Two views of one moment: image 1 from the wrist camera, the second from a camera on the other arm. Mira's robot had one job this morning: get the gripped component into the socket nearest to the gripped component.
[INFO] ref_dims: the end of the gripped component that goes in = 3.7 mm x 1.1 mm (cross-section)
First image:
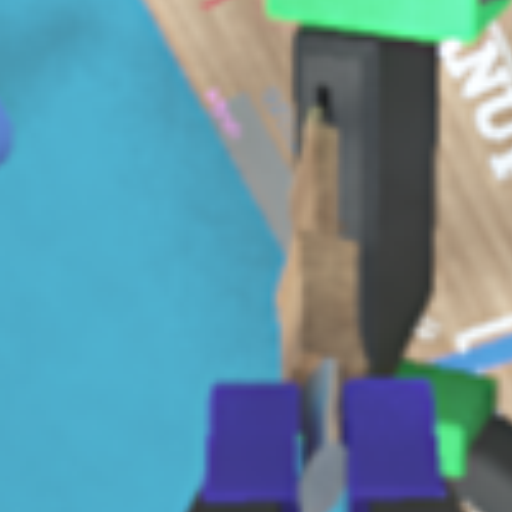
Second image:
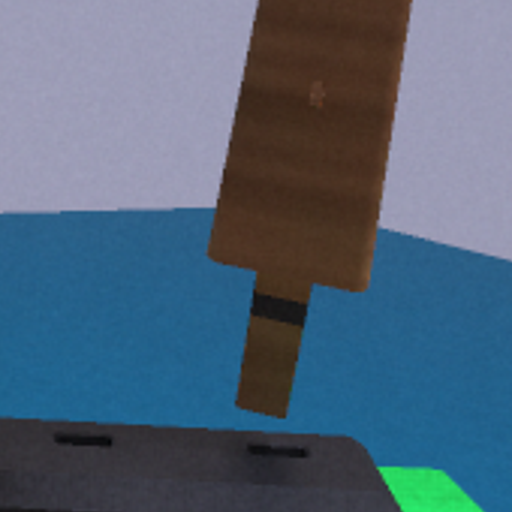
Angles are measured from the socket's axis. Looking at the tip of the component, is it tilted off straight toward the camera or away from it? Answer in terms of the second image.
Away

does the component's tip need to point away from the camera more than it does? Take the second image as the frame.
no

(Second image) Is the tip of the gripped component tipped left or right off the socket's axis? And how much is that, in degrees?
Left, 4 deg

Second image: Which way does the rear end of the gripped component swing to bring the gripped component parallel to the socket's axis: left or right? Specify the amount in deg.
Left, 4 deg

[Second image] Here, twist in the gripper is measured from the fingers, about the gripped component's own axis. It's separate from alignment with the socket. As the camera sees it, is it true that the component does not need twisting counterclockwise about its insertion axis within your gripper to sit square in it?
No

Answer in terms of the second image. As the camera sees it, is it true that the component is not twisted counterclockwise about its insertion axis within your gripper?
Yes

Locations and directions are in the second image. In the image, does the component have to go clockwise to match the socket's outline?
No.

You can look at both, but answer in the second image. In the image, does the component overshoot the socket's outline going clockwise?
Yes.
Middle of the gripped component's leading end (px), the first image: (311,120)
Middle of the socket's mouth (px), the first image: (322,101)
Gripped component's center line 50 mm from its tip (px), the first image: (318,319)
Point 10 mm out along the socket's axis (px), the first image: (300,133)
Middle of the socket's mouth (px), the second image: (278,449)
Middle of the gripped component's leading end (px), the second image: (260,409)
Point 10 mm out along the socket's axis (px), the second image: (289,322)
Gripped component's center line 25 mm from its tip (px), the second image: (313,113)
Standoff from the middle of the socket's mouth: 0.29 cm
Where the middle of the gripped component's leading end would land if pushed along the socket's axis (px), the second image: (258,444)
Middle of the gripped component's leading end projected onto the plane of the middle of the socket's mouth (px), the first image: (318,111)
